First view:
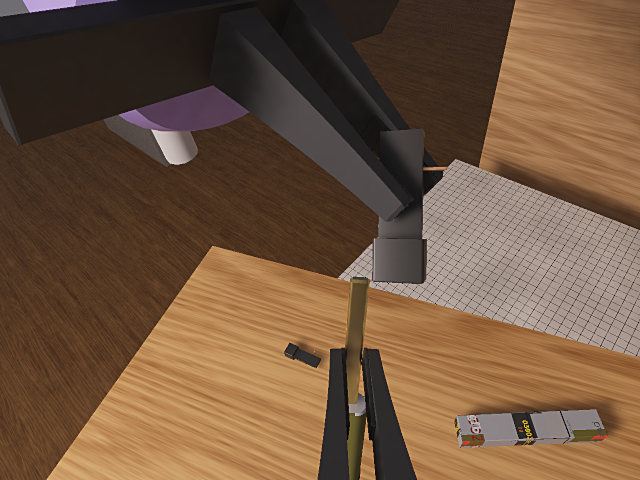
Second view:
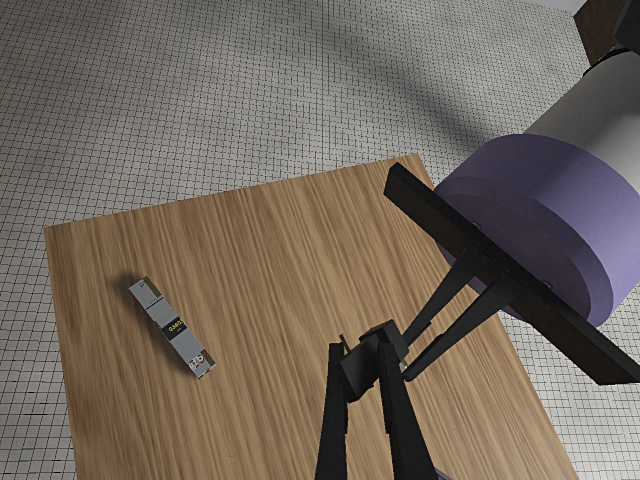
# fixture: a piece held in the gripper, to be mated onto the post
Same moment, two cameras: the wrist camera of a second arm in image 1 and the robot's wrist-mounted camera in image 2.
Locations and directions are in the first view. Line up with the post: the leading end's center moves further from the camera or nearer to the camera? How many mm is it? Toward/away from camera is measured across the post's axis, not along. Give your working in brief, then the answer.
Leading end at (399, 280), post at (360, 278)
Gap along the axis ≈ 4.4 mm
Pushed straight on, it lands at (397, 296)
Its miss has a component of 12.8 px nearer to the camera
Scale that way ≈ 2.12 px/mm
Offset = 12.8 / 2.12 = 6.0 mm
Final answer: Further, 6.0 mm
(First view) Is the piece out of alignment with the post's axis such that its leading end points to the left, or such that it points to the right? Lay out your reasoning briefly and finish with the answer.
Leading end at (399, 280)
30 mm back along its center line: (401, 154)
If it were straight, that would be at (417, 157)
The difference has a component of 13.8 px to the left
At about 4.59 px/mm, that's 13.8 / 4.59 = 3.0 mm
Its back end leans asin(3.0 / 30) = 6° that way, so its leading end points to the right
Final answer: Right
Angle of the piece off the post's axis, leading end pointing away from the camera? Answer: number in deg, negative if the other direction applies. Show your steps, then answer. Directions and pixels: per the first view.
If it were straight, the piece would be seen about 59° from end-on
It's seen about 83° from end-on
Its back end leans 83 - 59 = 24° further from the camera, so its leading end points nearer to the camera
Final answer: -24
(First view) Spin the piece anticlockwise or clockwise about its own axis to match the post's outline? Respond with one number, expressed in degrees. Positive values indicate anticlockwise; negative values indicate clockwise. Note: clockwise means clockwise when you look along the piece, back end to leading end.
15
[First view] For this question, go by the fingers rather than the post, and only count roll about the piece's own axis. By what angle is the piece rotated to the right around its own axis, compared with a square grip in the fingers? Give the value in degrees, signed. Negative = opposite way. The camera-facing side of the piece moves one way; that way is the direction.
30
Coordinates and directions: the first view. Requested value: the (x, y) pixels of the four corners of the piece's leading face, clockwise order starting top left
(371, 281), (379, 277), (426, 280), (423, 284)
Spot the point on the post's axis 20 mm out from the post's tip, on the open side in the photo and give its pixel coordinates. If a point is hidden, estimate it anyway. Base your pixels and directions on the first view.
(366, 206)
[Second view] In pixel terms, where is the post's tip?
(391, 376)
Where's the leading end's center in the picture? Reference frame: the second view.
(389, 340)
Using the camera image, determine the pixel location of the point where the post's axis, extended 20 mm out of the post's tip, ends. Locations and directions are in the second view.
(389, 381)
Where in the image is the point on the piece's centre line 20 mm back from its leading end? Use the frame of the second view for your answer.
(367, 361)
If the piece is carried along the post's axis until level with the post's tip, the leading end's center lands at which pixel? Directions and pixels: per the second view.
(390, 340)
